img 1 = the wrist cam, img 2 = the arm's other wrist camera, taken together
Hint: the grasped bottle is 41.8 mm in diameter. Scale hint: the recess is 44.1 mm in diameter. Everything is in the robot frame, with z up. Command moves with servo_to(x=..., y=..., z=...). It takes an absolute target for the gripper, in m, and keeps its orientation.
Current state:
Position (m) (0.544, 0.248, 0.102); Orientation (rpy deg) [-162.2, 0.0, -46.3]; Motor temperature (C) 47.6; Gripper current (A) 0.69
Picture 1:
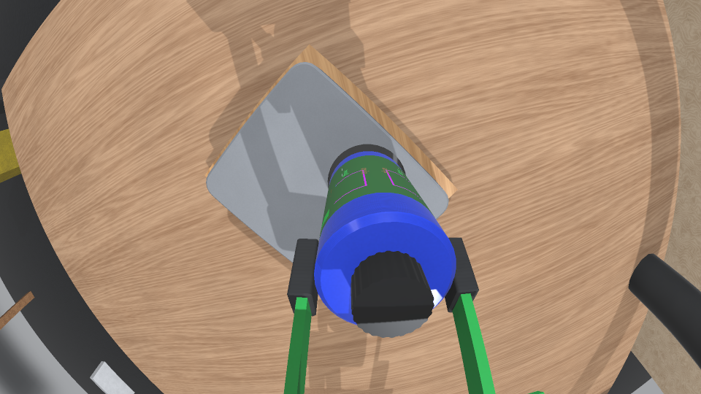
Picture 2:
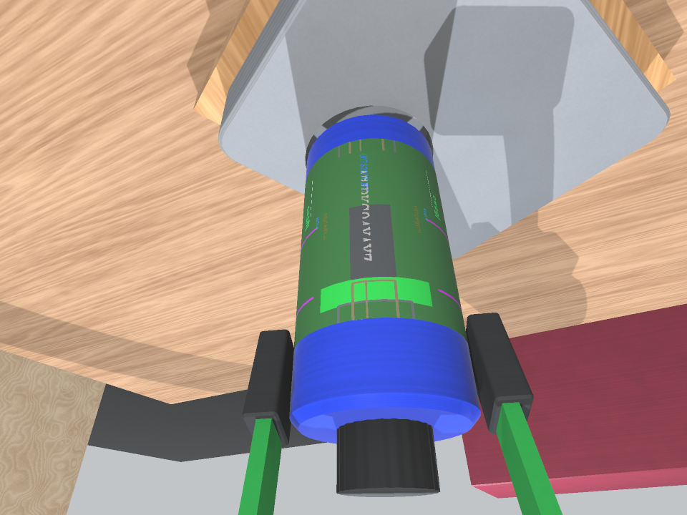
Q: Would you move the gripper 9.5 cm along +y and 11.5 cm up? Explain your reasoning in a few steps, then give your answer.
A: Now at (0.544, 0.248, 0.102)
Move by (0.000, 0.095, 0.115)
x: 0.544 + 0.000 = 0.544
y: 0.248 + 0.095 = 0.343
z: 0.102 + 0.115 = 0.217
Final answer: servo_to(x=0.544, y=0.343, z=0.217)
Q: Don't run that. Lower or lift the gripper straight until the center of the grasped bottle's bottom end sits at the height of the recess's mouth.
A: servo_to(x=0.544, y=0.248, z=0.099)
